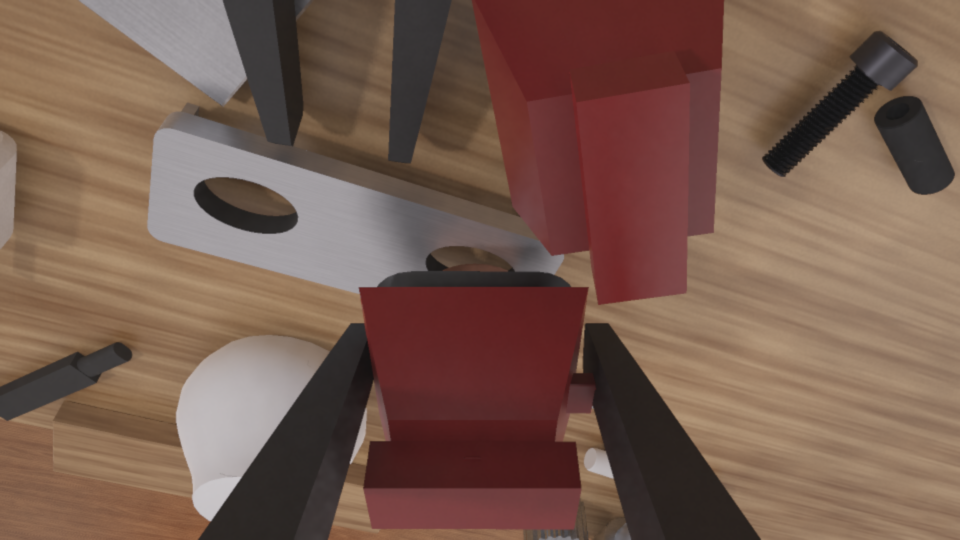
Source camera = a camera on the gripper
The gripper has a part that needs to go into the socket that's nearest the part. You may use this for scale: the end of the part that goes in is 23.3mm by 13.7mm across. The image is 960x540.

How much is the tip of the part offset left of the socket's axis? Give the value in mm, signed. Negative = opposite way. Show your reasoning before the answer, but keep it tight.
Tip at (474, 281), socket at (471, 270)
Gap along the axis ≈ 2.5 mm
Pushed straight in, it lands at (475, 275)
Its miss has a component of 3.5 px right
Scale that way ≈ 3.64 px/mm
Offset = 3.5 / 3.64 = 1.0 mm
=> -1.0

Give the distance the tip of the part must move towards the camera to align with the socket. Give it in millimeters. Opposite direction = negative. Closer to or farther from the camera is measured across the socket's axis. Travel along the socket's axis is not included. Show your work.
Tip at (474, 281), socket at (471, 270)
Gap along the axis ≈ 2.5 mm
Pushed straight in, it lands at (475, 275)
Its miss has a component of 4.3 px farther from the camera
Scale that way ≈ 2.69 px/mm
Offset = 4.3 / 2.69 = 1.6 mm
=> 1.6

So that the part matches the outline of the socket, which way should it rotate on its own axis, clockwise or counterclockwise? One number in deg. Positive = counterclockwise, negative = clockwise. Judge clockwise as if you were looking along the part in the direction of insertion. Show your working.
Across its tip, its midline runs from (434, 281) to (514, 281)
Matched to the socket, that would run from (437, 270) to (511, 291)
So it's rolled about 21° counterclockwise
=> -21

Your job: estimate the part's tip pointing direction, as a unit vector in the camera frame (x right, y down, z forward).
[0.00, -0.67, 0.74]
